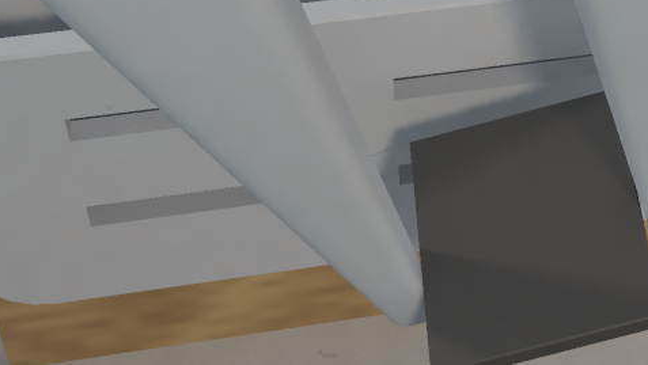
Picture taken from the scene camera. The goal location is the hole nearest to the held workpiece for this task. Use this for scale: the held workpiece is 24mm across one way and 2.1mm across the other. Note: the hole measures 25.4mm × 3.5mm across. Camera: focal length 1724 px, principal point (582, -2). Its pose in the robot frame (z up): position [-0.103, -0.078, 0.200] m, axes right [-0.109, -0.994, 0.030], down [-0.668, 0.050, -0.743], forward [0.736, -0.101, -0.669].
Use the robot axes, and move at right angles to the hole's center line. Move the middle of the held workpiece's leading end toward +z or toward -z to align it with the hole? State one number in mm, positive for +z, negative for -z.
+0.4
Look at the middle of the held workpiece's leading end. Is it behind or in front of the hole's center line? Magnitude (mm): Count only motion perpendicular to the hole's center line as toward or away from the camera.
0.4 mm behind
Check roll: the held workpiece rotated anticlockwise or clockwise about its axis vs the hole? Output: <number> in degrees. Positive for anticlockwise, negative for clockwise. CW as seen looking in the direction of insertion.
+14.9
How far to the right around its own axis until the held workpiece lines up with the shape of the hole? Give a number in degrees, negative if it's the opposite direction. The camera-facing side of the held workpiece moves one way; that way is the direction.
+14.9
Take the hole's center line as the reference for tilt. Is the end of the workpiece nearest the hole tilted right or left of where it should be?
right
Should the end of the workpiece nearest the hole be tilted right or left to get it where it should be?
left
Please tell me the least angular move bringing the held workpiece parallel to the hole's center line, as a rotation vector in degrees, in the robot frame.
[0, 0, 4]
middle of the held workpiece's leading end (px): (513, 120)
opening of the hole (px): (502, 75)
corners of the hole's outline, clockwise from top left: (393, 78), (609, 51), (608, 73), (394, 100)
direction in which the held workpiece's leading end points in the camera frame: [-0.14, -0.67, 0.73]
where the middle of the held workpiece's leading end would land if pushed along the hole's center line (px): (502, 78)
